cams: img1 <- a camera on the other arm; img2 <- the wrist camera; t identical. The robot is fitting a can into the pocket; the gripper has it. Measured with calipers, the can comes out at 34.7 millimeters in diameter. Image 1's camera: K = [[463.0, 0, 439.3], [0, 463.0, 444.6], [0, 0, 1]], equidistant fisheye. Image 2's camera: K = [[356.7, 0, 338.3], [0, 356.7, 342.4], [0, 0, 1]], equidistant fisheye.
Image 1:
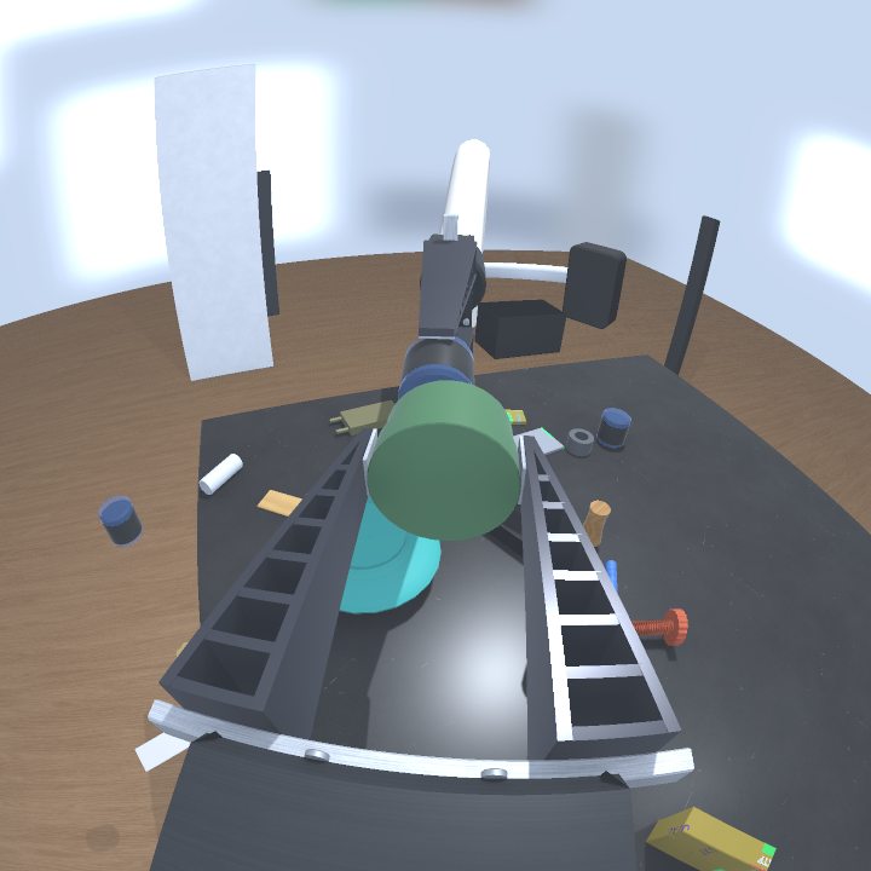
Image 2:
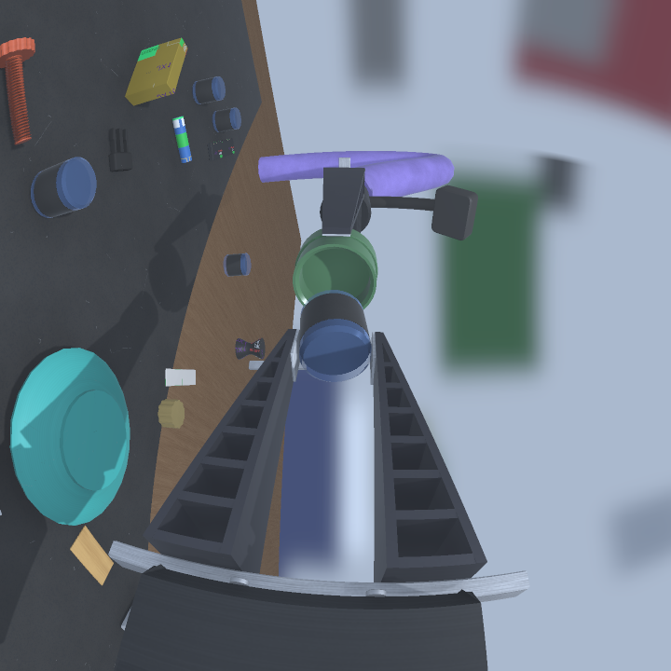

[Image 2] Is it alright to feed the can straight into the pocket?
Not yet. Tilt the can's back end 7° to the left, pivoting on its leading end. Move the can 0.72 cm nearer to the camera. Then push it straight in.
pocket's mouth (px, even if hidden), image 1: (449, 436)
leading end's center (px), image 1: (436, 403)
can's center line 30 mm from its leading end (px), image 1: (438, 367)
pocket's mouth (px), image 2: (334, 283)
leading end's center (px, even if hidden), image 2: (332, 315)
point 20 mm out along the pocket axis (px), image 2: (332, 299)
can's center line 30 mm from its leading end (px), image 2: (335, 349)
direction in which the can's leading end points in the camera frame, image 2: [-0.07, -0.61, 0.79]
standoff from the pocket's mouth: 2.51 cm
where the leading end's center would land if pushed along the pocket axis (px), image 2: (334, 294)
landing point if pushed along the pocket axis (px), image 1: (430, 434)
